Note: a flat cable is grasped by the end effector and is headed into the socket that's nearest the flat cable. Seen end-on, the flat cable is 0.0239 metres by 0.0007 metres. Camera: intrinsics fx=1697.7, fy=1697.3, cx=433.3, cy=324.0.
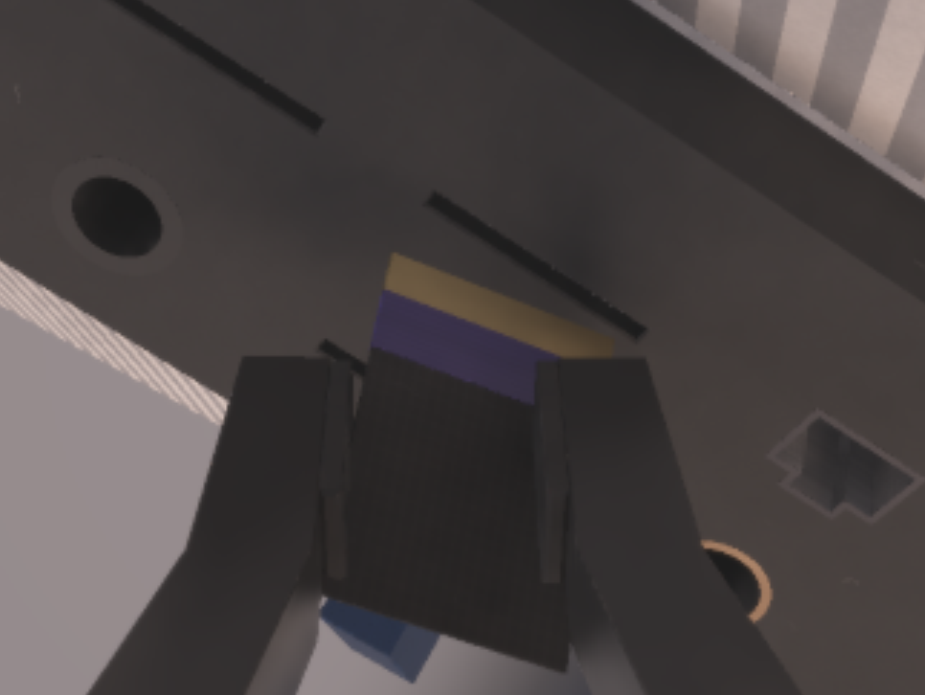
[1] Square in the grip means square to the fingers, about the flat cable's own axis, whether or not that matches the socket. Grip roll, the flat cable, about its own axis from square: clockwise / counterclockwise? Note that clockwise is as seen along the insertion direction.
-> Clockwise

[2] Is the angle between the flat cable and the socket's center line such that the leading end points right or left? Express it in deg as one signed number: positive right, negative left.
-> -9

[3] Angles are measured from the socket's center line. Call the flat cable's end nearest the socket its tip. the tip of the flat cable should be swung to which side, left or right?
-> right

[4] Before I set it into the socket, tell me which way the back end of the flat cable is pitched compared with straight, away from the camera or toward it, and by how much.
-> Away from the camera by 21°

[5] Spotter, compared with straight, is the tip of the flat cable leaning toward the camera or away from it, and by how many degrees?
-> Toward the camera, 21°

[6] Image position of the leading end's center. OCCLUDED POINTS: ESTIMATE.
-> (504, 298)

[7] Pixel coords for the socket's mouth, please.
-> (536, 267)

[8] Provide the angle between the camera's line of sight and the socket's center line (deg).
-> 37°

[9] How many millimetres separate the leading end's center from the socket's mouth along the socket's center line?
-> 6 mm

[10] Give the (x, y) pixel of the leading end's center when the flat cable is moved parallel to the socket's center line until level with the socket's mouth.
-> (517, 264)

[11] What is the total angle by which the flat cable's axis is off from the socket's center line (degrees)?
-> 23°
